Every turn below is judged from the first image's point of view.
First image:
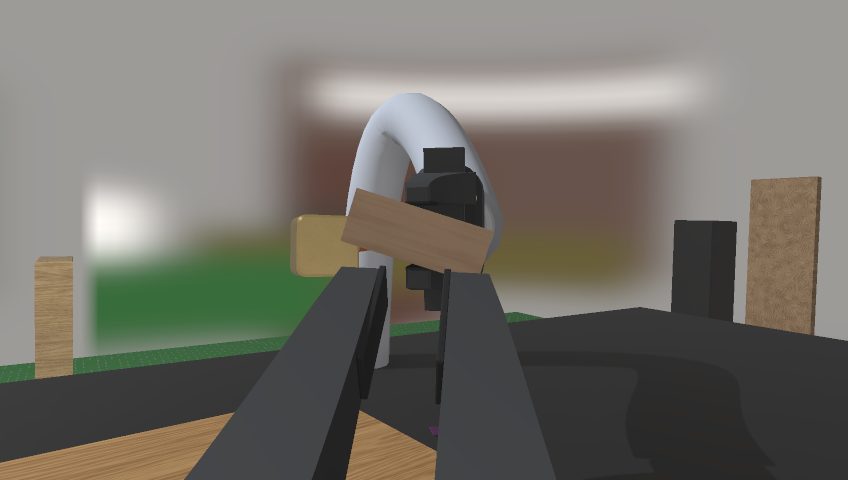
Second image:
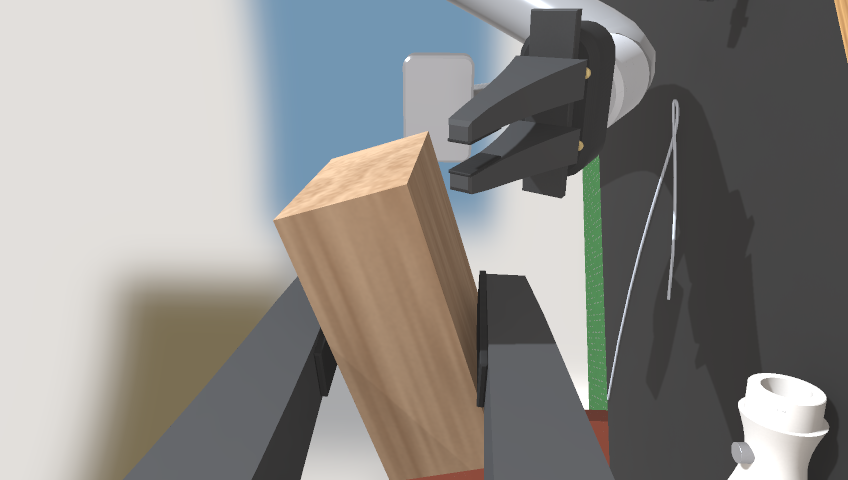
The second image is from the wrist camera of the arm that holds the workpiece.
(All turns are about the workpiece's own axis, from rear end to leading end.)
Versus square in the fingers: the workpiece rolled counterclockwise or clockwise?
Clockwise
